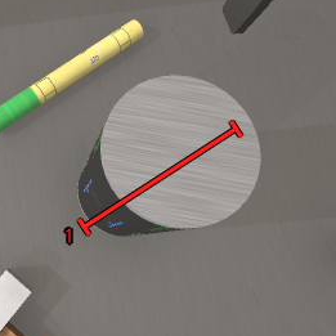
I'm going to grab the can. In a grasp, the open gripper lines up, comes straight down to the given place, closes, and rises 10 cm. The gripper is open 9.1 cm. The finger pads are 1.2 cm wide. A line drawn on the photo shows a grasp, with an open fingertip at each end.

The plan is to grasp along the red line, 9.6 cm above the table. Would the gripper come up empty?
No.
